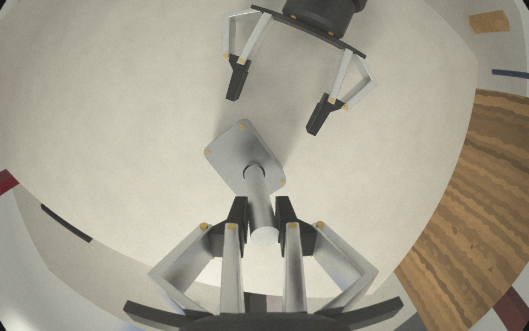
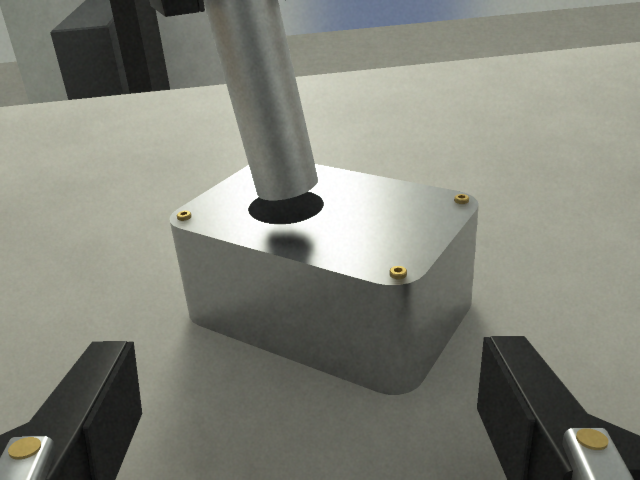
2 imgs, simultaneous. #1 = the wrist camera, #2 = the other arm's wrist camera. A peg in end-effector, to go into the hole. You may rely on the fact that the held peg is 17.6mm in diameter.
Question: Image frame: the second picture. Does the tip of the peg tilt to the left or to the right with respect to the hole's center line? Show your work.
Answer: Tip at (287, 186)
30 mm back along its center line: (260, 80)
If it were straight, that would be at (277, 79)
The difference has a component of 16.3 px to the left
At about 3.93 px/mm, that's 16.3 / 3.93 = 4.1 mm
Its tail end leans asin(4.1 / 30) = 8° that way, so its tip points to the right
=> right
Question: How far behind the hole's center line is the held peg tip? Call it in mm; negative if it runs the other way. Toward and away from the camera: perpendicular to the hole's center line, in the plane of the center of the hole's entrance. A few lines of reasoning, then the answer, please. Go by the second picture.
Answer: The second picture: tip at (287, 186), hole at (286, 205)
The first picture: tip at (253, 174), hole at (254, 174)
Let g be the gap along the axis, d the offset away from the second picture's camera, and s the offset to the right in the second picture
s ≈ 0.9 mm
In the second picture it looks 5.4 mm out along the axis: 0.89 g + 0.45 d = 5.4
In the first picture it looks 0.1 mm out along the axis: 0.39 g + 0.9 d - 0.21 s = 0.1
Solving: g = 7.6 mm, d = -3.0 mm
=> -3.0
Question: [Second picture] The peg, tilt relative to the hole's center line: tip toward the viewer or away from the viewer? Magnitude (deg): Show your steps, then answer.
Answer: If it were straight, the peg would be seen about 65° from end-on
It's seen about 68° from end-on
Its tail end leans 68 - 65 = 3° away from the viewer, so its tip points toward the viewer
=> toward, 3 deg
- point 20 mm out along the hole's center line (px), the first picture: (253, 182)
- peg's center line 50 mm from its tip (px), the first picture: (259, 207)
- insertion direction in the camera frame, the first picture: [-0.02, -0.34, 0.94]
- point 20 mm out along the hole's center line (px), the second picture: (279, 140)
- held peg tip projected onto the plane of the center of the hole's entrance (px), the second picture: (289, 210)
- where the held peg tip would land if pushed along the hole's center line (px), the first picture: (253, 171)
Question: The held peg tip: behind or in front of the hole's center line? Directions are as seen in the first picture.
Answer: in front
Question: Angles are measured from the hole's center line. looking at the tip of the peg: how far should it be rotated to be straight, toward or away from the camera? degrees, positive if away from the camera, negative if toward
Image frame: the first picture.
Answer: +5°
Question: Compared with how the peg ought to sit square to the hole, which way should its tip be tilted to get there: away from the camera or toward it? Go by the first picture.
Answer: Away from the camera
